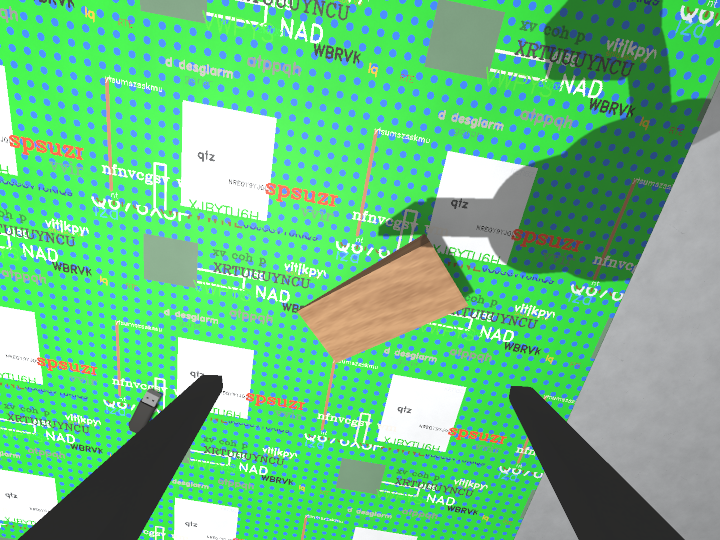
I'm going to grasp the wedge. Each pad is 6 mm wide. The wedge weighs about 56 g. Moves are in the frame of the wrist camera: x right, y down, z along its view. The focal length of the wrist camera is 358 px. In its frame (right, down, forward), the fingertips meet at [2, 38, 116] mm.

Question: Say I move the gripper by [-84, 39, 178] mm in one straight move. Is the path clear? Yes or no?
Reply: Yes

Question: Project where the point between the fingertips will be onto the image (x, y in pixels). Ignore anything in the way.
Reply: [259, 362]

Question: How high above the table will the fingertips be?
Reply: 10 mm

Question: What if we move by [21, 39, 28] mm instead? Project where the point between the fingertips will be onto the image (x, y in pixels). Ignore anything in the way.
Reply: [417, 461]

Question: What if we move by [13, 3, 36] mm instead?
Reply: [393, 364]

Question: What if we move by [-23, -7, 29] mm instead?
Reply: [307, 345]

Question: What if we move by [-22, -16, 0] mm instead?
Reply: [296, 337]
